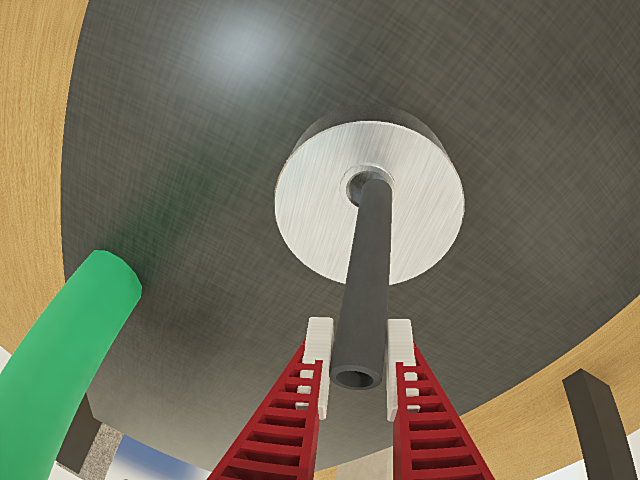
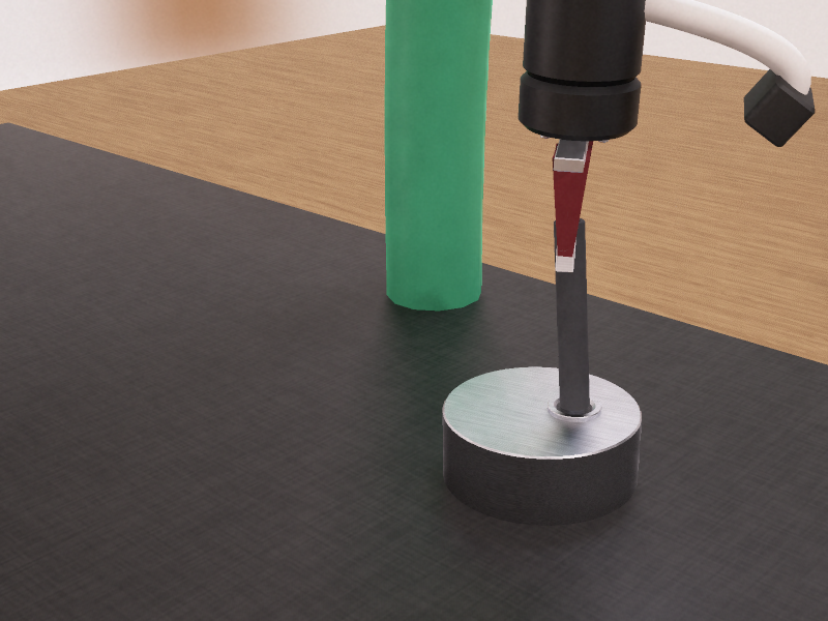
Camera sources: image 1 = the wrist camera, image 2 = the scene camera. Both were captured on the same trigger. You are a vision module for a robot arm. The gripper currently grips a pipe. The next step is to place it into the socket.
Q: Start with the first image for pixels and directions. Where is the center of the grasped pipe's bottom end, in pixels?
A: (376, 192)
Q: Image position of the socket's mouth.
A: (367, 190)
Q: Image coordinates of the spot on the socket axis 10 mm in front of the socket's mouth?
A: (367, 200)
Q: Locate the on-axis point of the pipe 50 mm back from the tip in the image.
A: (369, 264)
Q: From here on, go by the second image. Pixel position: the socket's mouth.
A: (574, 405)
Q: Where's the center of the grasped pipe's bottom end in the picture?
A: (574, 404)
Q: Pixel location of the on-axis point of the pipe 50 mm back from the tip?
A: (571, 312)
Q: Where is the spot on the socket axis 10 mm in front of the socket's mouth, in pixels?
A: (575, 387)
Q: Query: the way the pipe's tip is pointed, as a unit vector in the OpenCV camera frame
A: [0.07, 0.95, 0.31]
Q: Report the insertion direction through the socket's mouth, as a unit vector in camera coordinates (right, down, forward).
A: [0.01, 0.92, 0.38]
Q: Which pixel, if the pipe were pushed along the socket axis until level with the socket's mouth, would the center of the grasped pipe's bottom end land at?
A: (574, 409)
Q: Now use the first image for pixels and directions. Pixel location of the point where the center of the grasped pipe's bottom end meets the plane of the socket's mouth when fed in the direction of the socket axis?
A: (376, 190)
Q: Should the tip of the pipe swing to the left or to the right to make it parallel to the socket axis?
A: left
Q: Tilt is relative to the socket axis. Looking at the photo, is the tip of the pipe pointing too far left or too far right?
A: It's pointing too far right.
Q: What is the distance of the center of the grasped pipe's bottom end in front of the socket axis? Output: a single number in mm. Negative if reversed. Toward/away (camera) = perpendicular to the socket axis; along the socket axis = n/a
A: 0
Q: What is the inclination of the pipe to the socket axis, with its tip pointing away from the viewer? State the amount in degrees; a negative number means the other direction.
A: -4
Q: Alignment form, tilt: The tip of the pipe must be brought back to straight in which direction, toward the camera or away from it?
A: The tip must be brought back 4° away from the camera.
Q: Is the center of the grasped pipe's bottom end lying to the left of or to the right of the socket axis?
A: right
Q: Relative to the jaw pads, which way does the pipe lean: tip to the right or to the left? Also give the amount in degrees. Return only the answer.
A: right, 5°
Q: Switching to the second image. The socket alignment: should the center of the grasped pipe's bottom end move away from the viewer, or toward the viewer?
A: away
